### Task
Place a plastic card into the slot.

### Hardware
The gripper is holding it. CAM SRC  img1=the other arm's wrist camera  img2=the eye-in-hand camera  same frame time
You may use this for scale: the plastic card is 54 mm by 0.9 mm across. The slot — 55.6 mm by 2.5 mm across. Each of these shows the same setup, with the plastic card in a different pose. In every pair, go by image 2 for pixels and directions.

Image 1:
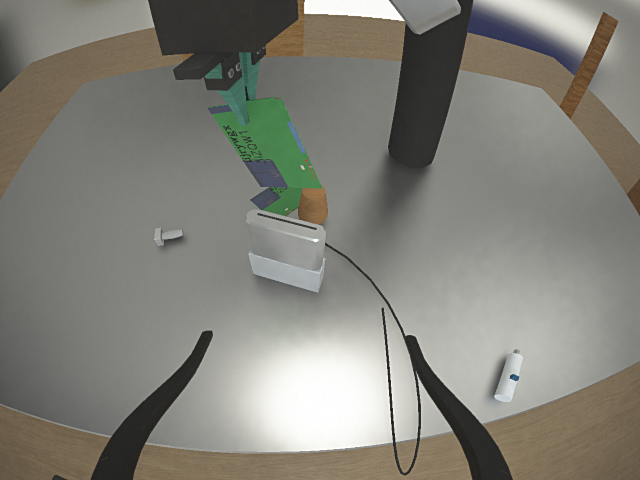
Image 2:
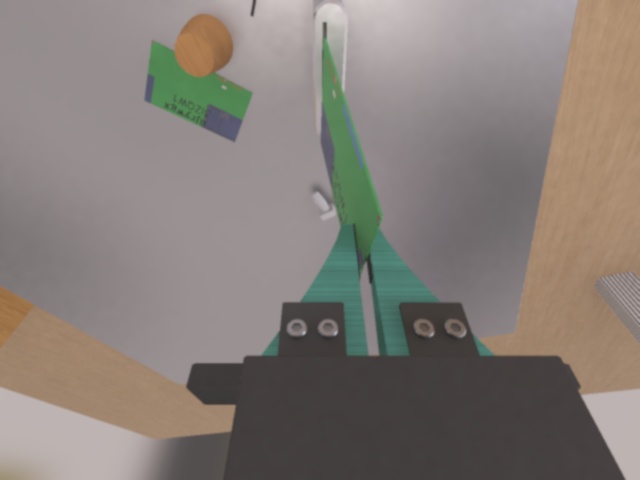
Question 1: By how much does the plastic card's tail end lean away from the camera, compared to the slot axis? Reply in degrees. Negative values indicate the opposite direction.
18

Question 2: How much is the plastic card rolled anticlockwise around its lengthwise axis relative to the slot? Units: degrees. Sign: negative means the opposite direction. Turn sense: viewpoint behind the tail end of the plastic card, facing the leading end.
0

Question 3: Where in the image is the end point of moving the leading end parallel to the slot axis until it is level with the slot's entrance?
[322, 71]

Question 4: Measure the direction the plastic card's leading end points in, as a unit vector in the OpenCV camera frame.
[-0.17, -0.87, 0.47]

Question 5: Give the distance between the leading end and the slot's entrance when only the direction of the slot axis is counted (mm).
42.9

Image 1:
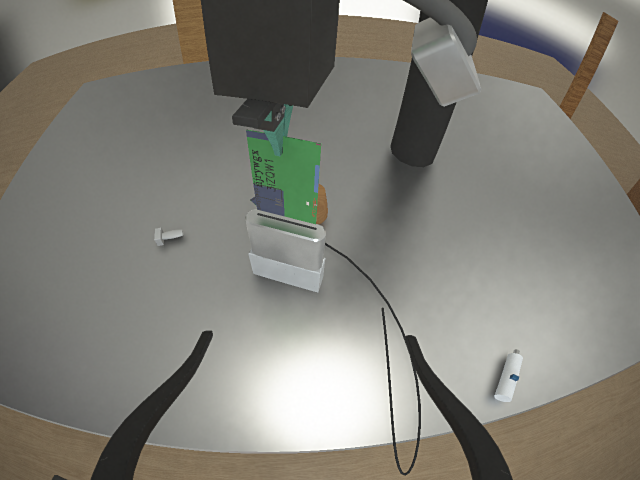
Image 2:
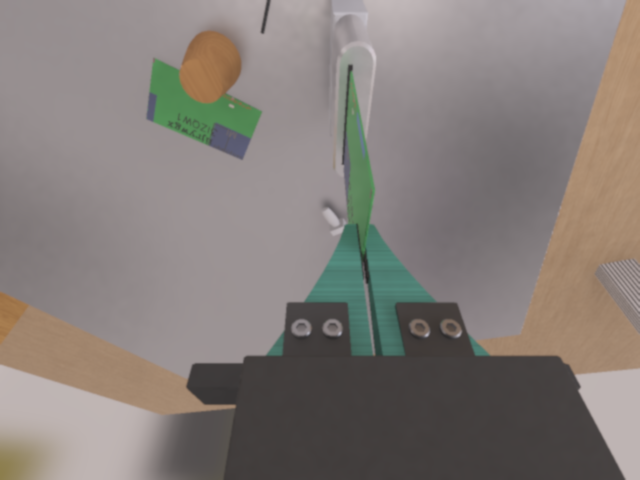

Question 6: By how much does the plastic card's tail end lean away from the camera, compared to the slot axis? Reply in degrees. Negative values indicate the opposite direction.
0

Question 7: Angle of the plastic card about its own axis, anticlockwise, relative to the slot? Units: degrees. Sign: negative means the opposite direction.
0

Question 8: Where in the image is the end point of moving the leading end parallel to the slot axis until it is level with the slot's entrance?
[346, 121]

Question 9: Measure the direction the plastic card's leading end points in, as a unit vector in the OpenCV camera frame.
[0.00, -0.74, 0.67]

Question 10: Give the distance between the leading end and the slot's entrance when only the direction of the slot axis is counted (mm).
6.5

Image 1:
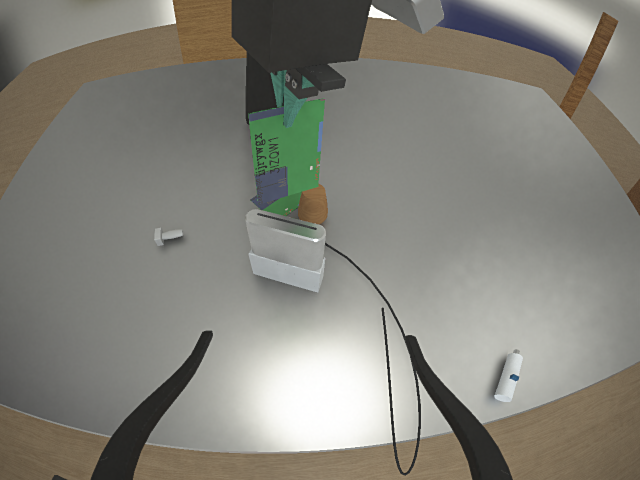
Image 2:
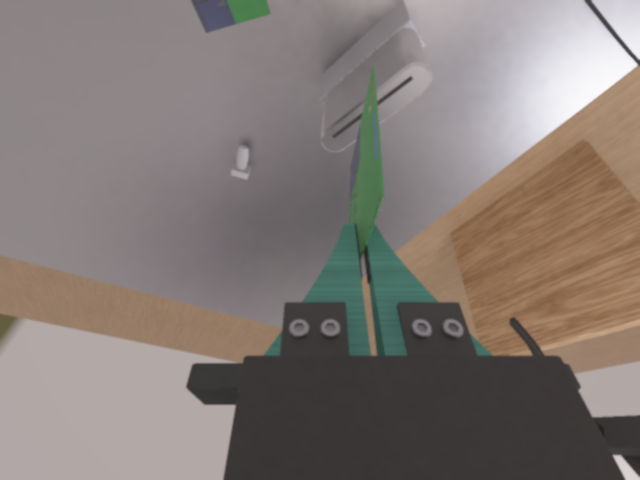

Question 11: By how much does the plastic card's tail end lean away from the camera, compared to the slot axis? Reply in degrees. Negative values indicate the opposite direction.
-1

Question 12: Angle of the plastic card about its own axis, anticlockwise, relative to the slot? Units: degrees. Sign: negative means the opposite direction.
41

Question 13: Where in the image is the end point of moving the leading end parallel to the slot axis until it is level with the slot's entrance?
[360, 98]

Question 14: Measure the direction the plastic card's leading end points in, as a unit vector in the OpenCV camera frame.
[0.09, -0.77, 0.63]

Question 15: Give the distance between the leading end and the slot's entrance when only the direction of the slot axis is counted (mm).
24.7

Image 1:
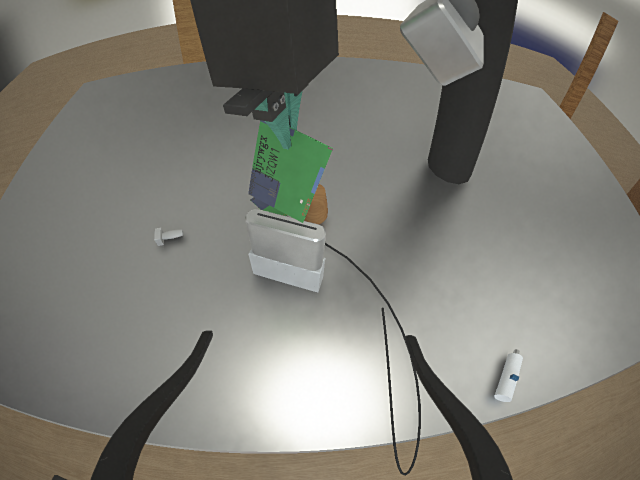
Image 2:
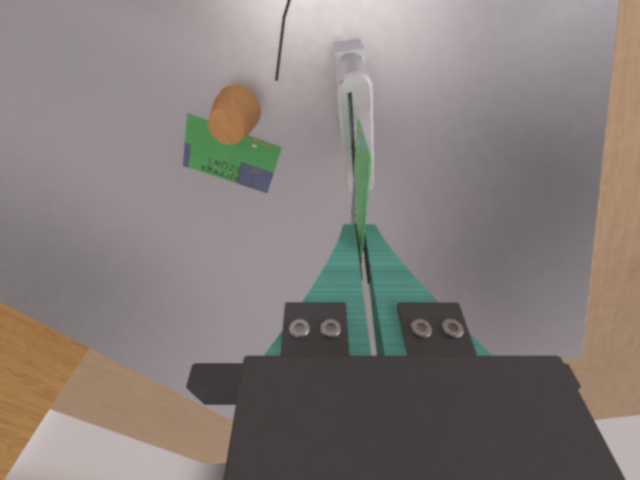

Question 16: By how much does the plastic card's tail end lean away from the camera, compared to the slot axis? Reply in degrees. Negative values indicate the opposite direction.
-13

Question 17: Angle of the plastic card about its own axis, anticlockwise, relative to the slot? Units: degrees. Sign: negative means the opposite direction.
-8

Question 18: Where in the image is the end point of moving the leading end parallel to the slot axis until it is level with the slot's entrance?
[353, 157]

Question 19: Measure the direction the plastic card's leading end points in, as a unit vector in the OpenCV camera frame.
[0.07, -0.49, 0.87]

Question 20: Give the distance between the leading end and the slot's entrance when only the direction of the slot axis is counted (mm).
14.1
